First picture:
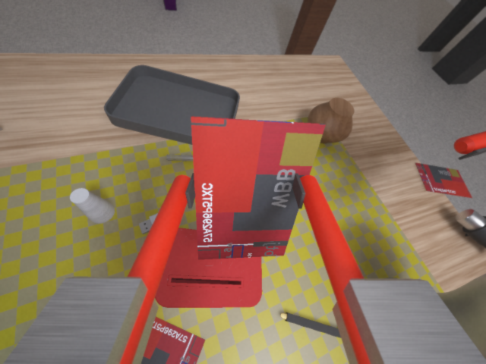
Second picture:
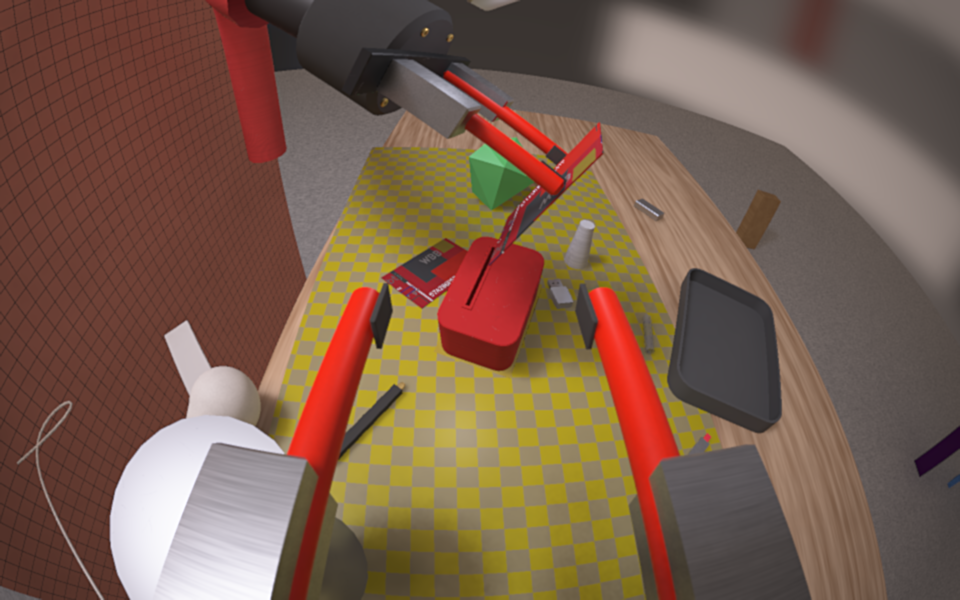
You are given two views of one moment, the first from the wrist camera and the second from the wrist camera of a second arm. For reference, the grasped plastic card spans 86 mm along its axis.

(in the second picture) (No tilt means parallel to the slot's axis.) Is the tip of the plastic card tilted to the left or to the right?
The tip is tilted to the left.
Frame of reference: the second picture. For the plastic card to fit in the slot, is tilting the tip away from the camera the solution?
Yes
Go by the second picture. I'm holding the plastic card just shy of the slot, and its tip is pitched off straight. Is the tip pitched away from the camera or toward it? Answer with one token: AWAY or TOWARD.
TOWARD
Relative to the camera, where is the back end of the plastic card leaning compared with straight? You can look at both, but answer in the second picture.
Away from the camera
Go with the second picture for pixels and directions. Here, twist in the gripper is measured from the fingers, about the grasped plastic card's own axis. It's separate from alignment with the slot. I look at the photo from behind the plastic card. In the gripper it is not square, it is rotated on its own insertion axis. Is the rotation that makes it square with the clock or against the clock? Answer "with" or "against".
with
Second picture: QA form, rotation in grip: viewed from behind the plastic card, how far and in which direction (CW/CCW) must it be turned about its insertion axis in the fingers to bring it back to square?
7° CW
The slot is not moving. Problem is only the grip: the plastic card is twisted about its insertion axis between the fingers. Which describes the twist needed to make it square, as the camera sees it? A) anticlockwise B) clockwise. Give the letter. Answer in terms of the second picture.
B
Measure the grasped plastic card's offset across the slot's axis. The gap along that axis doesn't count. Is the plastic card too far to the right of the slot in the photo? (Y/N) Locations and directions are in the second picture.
Y
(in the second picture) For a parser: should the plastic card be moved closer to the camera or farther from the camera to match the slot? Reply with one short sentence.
It should be moved farther from the camera.
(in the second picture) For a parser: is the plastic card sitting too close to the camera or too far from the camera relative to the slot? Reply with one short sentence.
It is too close to the camera.
